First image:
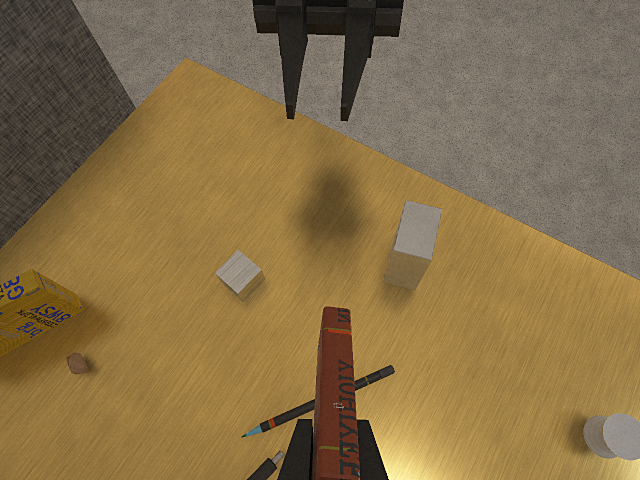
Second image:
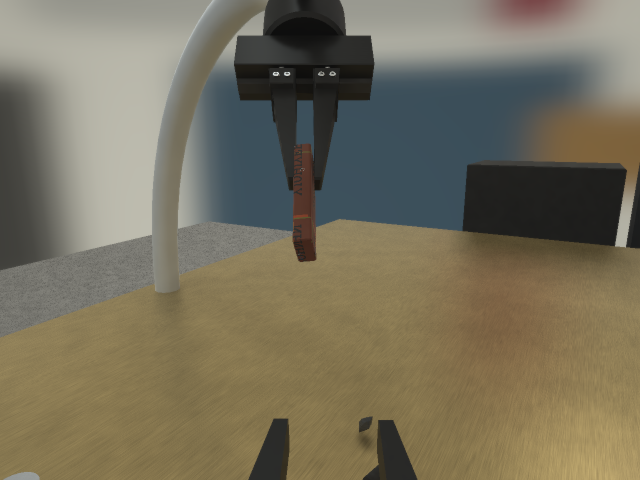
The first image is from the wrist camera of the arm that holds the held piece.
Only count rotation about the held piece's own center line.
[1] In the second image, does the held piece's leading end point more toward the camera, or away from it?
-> toward
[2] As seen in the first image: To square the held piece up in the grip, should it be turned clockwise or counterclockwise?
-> counterclockwise
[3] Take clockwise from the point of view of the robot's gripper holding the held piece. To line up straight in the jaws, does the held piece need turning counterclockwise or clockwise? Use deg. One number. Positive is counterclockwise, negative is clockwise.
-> 7
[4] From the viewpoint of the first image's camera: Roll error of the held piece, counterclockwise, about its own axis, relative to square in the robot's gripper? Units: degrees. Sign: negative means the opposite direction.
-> -7
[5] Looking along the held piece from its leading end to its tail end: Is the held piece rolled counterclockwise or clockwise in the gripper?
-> counterclockwise
